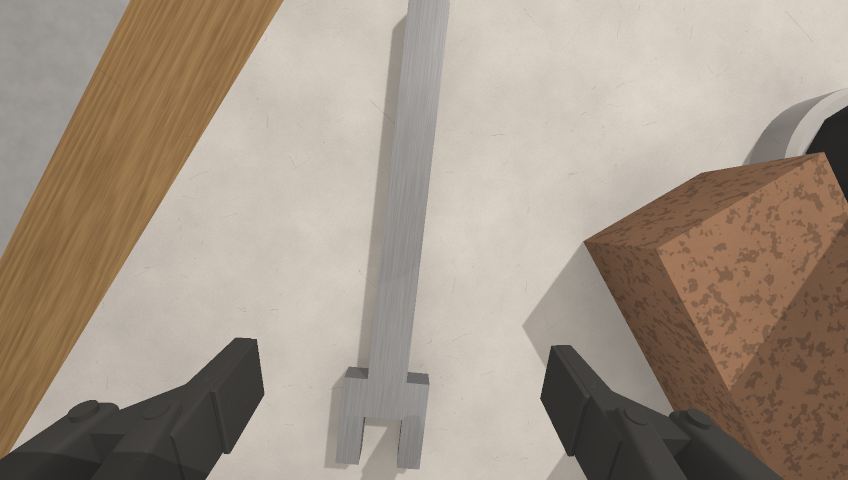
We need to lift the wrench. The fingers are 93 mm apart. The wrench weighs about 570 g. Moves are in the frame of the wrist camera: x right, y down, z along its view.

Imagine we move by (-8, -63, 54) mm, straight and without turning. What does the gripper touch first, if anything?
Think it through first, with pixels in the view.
Path of the gripper's tip: (405, 369) to (396, 199)
Height above the table: 75 mm to 17 mm
Nothing is in the way.
Answer: Nothing
